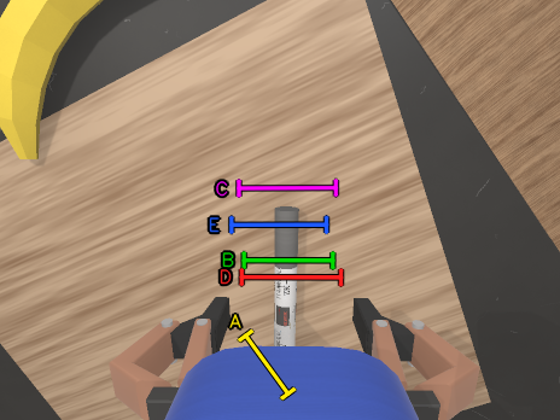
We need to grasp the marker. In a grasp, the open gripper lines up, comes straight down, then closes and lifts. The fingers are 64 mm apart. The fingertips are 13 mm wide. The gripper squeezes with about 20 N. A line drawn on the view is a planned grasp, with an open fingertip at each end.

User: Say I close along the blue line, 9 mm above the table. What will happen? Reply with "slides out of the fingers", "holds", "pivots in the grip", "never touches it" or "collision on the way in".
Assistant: holds
